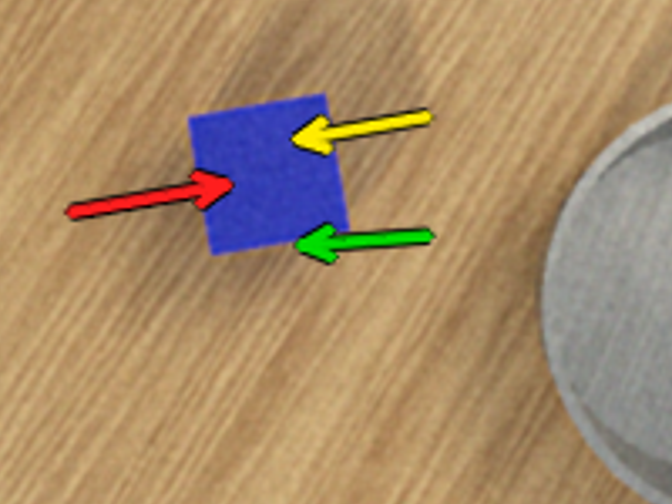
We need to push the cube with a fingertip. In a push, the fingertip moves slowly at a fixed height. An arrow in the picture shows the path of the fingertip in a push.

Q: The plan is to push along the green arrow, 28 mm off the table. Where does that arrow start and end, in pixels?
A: From [427, 236] to [303, 245]

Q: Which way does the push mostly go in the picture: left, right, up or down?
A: left

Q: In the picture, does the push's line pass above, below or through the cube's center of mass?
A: Below it

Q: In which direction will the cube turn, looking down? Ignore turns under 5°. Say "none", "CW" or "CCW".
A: CW
